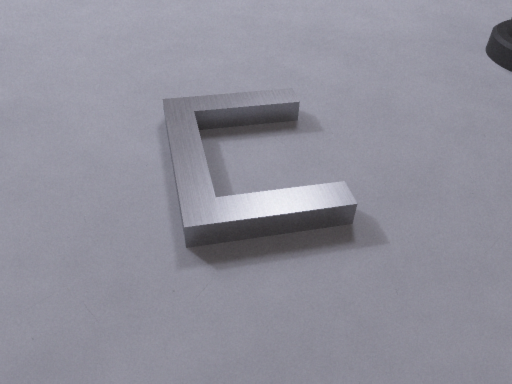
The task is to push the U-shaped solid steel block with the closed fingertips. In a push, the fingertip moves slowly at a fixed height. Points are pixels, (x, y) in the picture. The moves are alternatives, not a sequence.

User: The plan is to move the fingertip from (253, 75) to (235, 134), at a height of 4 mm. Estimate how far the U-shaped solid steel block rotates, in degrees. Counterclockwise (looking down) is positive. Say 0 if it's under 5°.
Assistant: 0

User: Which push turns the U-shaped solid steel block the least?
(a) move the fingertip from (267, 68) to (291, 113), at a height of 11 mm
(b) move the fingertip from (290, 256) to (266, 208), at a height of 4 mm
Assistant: (b)

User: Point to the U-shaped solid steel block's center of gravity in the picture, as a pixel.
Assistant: (229, 157)

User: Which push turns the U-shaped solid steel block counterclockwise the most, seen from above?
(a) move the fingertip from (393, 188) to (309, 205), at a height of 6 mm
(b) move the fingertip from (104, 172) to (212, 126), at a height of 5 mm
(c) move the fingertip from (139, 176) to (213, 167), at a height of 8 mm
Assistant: (c)

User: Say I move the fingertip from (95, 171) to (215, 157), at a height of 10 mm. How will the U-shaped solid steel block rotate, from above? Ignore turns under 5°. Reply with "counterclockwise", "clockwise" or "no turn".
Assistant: no turn

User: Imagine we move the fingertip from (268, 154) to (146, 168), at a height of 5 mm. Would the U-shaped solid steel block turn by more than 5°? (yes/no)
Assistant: no

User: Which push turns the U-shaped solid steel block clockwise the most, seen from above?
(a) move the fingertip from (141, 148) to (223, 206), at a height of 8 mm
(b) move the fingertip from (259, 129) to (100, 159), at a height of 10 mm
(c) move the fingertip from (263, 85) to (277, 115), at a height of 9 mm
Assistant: (c)

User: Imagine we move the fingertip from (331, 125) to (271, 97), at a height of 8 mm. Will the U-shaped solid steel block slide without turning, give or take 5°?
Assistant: No

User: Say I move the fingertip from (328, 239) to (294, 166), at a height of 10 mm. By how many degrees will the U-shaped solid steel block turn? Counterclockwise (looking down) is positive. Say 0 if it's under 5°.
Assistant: 21

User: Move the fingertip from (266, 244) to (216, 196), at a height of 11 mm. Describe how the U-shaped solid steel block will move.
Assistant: It slides, and turns clockwise by about 10° (seen from above).

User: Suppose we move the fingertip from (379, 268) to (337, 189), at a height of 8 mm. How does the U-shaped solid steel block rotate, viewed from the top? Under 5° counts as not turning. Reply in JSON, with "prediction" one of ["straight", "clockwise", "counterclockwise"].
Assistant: {"prediction": "counterclockwise"}

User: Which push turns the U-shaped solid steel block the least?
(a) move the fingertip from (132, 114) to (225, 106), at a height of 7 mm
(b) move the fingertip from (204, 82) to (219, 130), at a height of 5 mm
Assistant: (b)
